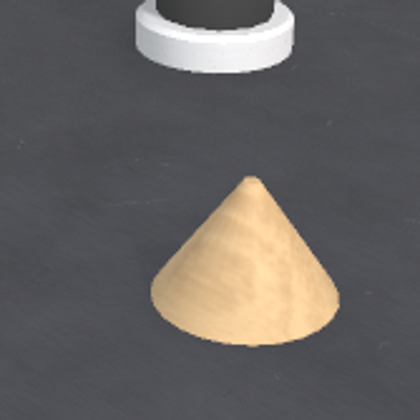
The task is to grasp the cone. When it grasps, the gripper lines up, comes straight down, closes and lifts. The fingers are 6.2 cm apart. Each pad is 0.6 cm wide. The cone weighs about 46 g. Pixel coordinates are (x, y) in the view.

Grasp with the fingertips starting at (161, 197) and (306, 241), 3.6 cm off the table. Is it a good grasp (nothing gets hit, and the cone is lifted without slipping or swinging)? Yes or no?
No
